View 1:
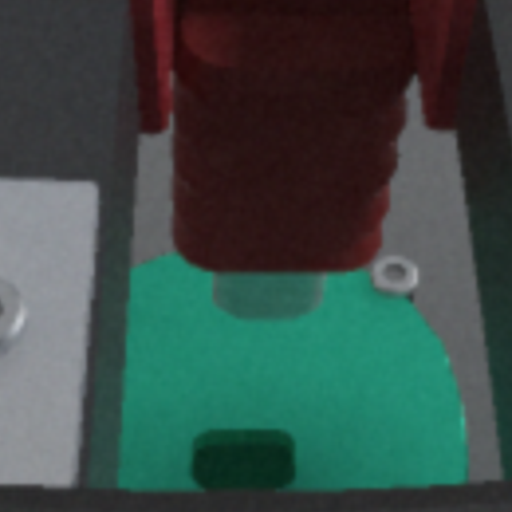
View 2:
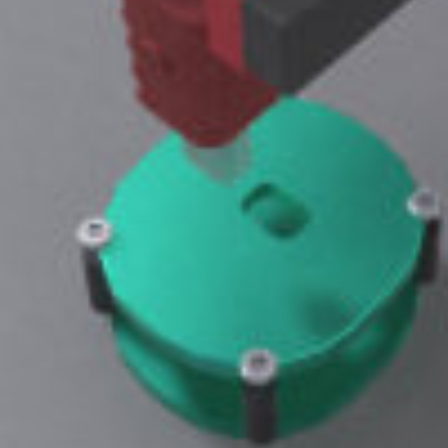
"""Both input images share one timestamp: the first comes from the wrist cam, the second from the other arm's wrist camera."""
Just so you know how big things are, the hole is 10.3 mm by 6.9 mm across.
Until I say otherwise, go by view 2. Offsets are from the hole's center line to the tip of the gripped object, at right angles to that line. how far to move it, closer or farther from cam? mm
farther, 4.6 mm
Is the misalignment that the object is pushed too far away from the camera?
No
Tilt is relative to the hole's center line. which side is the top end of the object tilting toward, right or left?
left
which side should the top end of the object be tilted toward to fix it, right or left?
right
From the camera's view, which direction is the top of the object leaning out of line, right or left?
Left
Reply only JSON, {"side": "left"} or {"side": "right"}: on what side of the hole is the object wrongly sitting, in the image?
{"side": "left"}
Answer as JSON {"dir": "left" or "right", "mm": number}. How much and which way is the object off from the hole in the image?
{"dir": "left", "mm": 7.8}
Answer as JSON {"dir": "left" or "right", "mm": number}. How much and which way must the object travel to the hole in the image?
{"dir": "right", "mm": 7.8}
